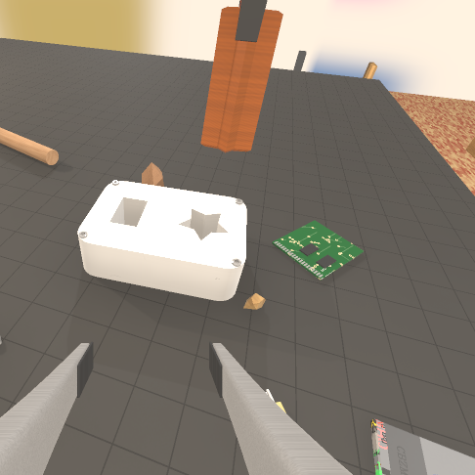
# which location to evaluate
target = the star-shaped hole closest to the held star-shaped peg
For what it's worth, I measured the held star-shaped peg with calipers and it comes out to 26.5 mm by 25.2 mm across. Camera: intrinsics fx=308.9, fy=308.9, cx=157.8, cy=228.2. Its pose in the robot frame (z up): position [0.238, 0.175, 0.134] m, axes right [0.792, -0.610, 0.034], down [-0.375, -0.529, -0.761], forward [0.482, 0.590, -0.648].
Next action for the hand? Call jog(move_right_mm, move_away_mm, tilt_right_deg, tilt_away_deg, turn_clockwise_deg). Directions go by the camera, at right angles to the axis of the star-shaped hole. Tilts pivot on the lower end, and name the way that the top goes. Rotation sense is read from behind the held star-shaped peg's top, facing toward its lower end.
jog(-4.3, -1.9, -1, -11, 2)
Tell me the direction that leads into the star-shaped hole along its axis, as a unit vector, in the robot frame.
[0.00, 0.00, -1.00]
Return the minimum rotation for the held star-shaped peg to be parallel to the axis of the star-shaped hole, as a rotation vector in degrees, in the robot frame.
[7, -9, 0]
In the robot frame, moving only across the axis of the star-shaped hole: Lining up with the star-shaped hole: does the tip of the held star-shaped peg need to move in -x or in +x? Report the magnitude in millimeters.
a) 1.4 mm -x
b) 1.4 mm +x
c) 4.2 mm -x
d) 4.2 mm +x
c
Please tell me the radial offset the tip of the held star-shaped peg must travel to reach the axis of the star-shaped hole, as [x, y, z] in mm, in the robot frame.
[-4.2, 2.1, 0.0]
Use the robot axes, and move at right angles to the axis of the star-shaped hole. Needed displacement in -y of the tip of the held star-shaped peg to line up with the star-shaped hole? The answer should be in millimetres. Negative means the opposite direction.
-2.1
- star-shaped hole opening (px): (204, 223)
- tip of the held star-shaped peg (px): (225, 147)
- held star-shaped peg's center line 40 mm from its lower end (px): (241, 64)
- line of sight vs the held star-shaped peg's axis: 77°
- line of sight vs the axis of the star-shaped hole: 51°
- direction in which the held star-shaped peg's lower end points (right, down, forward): [-0.09, 0.87, 0.49]
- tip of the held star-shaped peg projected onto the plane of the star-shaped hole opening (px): (210, 222)
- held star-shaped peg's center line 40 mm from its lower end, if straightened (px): (240, 66)
